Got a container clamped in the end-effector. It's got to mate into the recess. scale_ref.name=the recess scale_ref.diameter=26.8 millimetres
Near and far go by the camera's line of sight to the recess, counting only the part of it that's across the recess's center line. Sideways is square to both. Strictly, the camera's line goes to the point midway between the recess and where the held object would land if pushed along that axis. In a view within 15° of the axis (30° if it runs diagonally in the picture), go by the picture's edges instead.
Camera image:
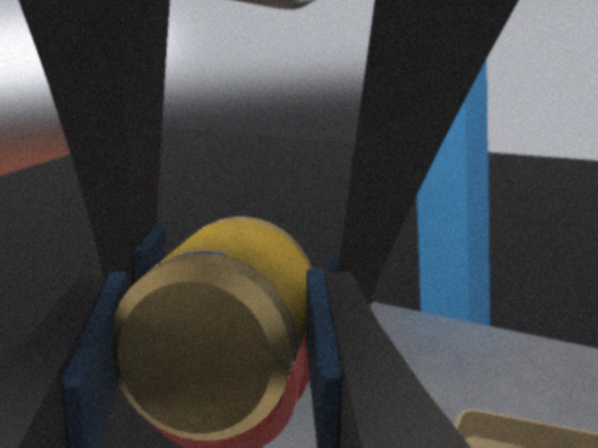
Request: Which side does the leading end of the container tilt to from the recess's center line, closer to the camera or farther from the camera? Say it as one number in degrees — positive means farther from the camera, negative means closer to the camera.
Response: 9
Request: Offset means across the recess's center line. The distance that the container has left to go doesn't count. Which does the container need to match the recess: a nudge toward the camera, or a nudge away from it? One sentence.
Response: It needs a nudge away from the camera.
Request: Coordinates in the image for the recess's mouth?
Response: [212, 383]
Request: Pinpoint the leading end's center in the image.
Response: [246, 284]
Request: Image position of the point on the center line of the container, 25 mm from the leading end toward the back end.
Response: [201, 347]
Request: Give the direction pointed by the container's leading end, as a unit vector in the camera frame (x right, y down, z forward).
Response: [0.13, -0.10, 0.99]
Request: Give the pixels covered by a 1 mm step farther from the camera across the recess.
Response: 4.5
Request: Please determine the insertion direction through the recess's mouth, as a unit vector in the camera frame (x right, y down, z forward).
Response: [0.14, -0.26, 0.96]
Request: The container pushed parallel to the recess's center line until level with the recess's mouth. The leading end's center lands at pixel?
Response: [259, 258]
